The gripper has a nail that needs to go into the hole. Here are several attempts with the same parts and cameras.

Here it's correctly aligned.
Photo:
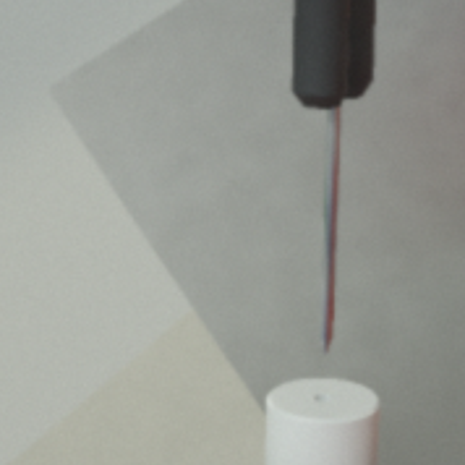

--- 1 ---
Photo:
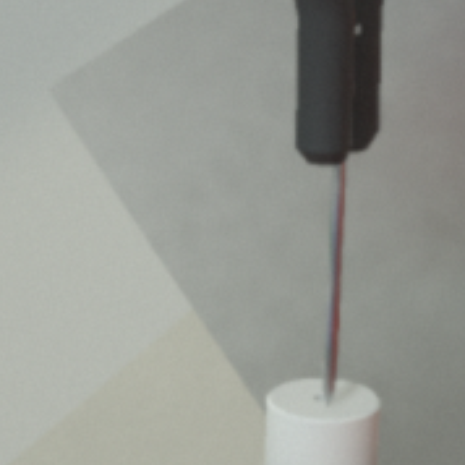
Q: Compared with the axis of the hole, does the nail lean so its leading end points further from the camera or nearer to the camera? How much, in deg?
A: 1° further
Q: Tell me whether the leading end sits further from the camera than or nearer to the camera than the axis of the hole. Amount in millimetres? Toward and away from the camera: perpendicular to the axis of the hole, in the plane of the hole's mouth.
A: 3.2 mm nearer
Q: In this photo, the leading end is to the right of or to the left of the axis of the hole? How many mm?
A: 0.6 mm right

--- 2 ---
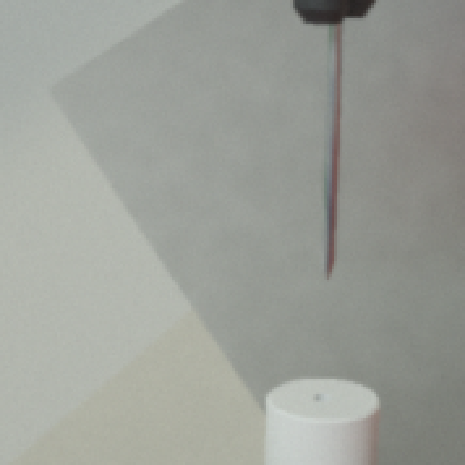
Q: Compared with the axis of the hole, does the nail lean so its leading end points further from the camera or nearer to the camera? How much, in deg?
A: 0°
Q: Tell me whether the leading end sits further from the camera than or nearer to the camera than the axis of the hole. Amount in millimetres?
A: 0.2 mm further
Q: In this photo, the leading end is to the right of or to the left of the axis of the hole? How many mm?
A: 0.1 mm left
